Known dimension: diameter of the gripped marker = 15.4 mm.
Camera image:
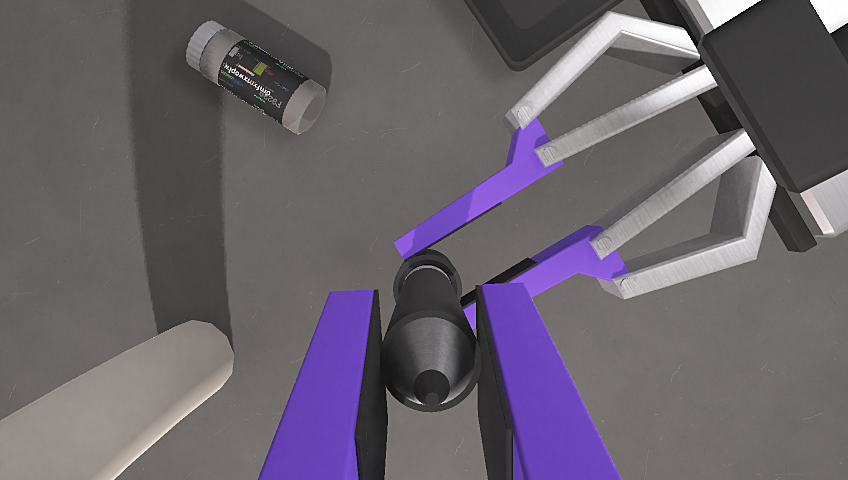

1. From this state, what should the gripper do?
It's lined up and straight, so slide it straight in.
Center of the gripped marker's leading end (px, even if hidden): [427, 289]
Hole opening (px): [427, 289]
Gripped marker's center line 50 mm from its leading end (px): [427, 310]
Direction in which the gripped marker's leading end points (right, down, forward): [0.00, -0.02, 1.00]
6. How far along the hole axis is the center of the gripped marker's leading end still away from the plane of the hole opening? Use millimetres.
Can't tell exactly when looking along the axis: about 0 to 21 mm. A look from the side would settle it.
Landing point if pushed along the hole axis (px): [426, 288]
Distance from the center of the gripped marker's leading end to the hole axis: 0 mm
